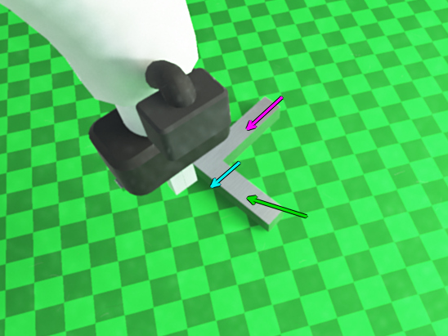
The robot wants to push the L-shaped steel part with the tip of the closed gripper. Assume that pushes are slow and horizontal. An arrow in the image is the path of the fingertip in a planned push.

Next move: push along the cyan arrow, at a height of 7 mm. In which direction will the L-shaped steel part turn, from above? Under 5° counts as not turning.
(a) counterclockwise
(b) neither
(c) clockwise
b
